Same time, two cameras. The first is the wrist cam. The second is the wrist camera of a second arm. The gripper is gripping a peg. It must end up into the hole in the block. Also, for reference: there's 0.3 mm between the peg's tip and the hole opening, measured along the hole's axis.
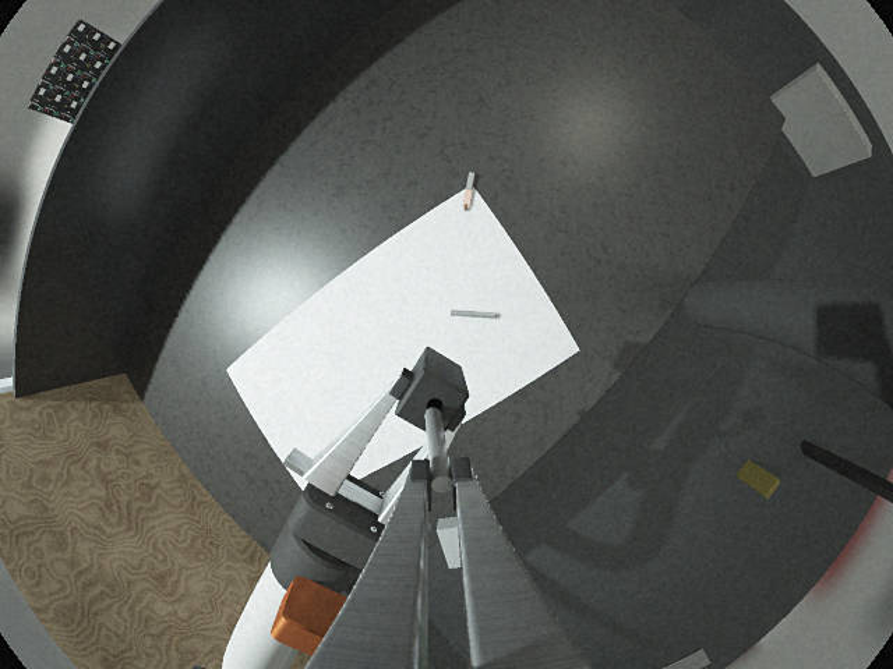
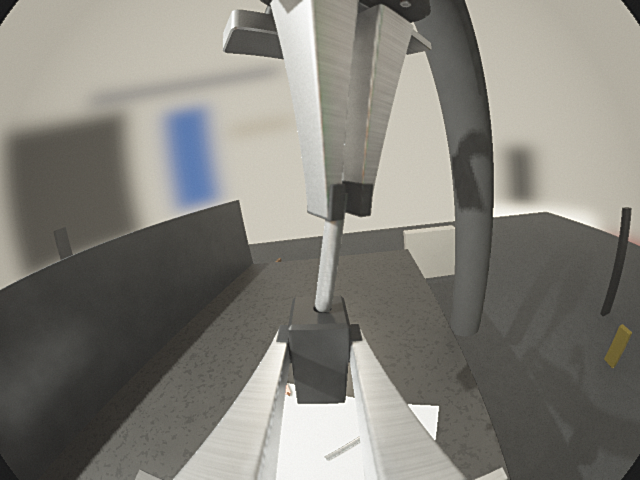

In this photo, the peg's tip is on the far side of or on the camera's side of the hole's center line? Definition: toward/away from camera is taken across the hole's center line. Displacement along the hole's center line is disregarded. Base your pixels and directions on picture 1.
Far side

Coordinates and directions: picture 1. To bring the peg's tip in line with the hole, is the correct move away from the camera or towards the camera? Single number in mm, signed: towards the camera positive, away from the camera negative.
+3
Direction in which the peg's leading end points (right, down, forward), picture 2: [-0.11, 0.95, 0.30]

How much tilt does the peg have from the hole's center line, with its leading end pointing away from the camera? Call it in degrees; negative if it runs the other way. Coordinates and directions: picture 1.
-7
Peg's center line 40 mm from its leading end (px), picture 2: (332, 238)
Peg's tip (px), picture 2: (322, 310)

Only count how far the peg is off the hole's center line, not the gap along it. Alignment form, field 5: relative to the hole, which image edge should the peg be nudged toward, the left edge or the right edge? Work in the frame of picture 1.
Right edge

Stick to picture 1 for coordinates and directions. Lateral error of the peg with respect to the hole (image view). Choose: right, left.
Left
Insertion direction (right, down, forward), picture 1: [-0.02, -0.15, 0.99]
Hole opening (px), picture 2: (322, 308)
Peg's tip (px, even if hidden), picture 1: (432, 411)
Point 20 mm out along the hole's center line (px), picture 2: (321, 274)
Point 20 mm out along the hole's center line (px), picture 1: (435, 421)
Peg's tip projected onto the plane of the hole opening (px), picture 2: (322, 311)
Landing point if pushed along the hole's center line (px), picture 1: (432, 411)
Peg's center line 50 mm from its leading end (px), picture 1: (440, 467)
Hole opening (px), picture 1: (435, 406)

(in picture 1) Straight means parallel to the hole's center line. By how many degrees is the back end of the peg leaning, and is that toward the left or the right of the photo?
5°, toward the right.

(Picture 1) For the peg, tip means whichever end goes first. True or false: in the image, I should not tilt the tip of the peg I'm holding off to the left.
True
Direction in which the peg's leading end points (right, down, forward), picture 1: [-0.10, -0.27, 0.96]
